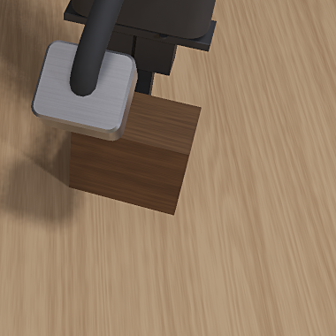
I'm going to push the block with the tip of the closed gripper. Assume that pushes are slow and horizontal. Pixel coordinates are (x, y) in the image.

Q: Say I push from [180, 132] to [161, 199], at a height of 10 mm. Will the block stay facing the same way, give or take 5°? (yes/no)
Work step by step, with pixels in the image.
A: In the image, it goes mostly down.
The center of mass is at [132, 149]. Projected to the push's height, it's at [129, 169].
The push's line passes right of the center of mass.
Pushing down, right of the center of mass, turns it clockwise.
Answer: no
